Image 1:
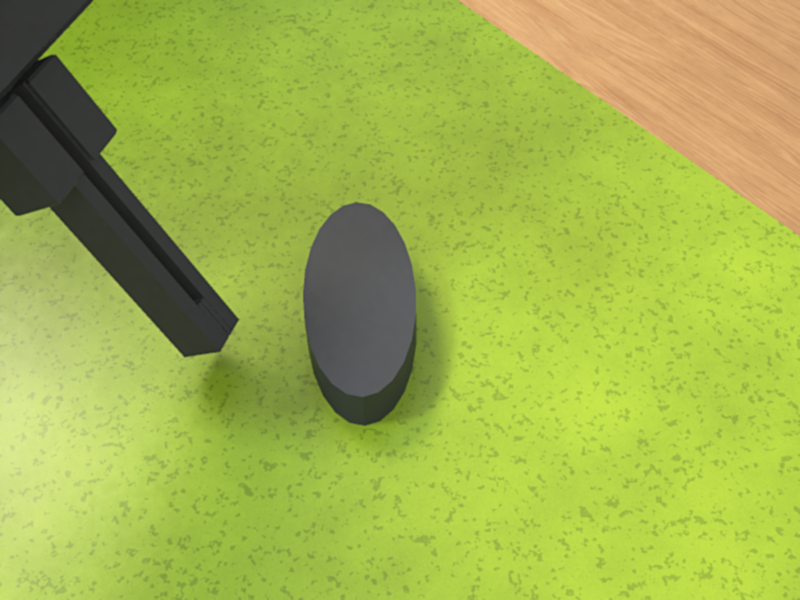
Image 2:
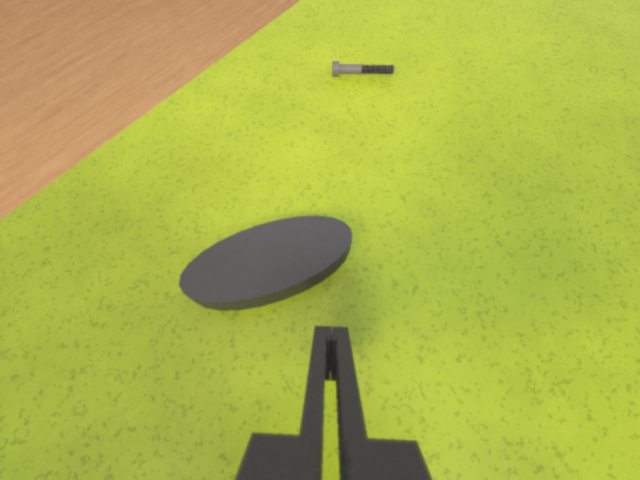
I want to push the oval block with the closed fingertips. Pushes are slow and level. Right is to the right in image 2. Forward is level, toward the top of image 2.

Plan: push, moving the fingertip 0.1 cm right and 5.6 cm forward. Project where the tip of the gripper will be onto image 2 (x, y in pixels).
(331, 246)

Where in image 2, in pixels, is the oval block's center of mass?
(271, 262)

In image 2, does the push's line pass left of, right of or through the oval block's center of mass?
Right of it

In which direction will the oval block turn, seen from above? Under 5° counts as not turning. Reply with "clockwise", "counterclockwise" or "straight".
counterclockwise

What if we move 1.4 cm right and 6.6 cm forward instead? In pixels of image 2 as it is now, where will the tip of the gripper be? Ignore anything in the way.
(352, 230)
